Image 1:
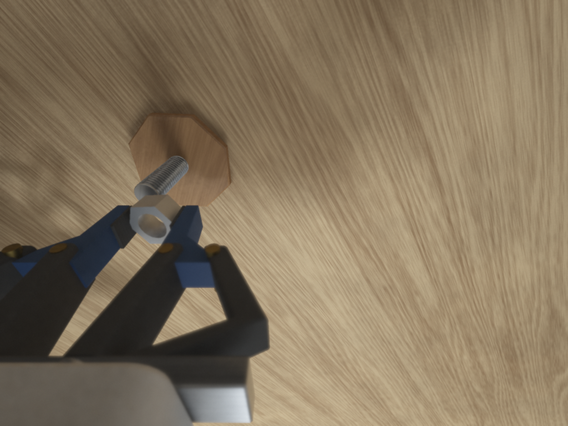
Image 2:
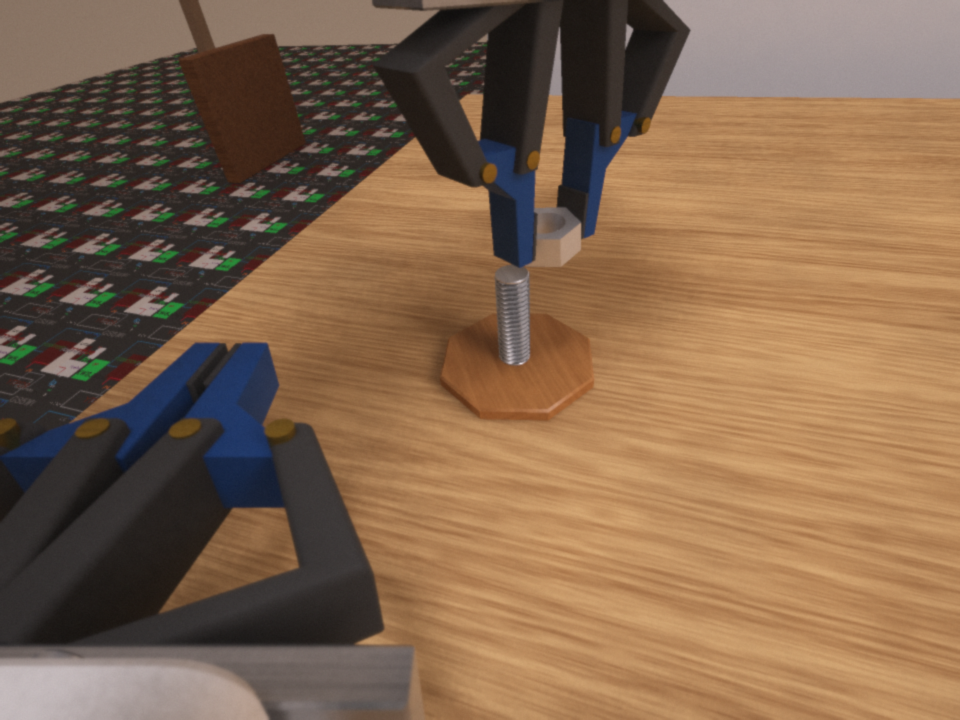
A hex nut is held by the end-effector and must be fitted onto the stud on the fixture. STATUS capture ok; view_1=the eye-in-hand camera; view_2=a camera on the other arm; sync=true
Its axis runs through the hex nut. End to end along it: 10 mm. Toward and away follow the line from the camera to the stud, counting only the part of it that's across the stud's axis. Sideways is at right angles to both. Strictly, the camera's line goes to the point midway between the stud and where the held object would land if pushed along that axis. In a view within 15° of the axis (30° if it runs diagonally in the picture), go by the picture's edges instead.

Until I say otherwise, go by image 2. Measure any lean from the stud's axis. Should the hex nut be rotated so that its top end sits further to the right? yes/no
yes
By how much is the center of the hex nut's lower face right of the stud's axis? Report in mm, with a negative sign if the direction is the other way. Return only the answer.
11.5
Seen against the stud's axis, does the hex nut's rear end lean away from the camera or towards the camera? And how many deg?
towards, 4°
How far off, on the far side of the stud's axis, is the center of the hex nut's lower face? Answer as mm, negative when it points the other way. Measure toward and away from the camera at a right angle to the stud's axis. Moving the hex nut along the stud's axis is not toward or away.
3.6
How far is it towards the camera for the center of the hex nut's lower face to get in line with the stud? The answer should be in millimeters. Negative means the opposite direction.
3.6
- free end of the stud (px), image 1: (146,195)
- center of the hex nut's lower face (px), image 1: (165,213)
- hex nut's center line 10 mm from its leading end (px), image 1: (152,226)
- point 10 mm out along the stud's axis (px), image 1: (133,206)
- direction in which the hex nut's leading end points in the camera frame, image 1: [0.15, -0.55, 0.82]
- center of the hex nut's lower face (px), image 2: (546,250)
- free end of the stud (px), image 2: (511,273)
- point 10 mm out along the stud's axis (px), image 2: (510,246)
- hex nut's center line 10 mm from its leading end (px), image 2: (545,223)
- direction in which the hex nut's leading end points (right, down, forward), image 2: [0.12, 0.71, 0.69]
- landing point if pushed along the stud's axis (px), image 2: (546,266)
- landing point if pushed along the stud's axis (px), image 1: (171,206)
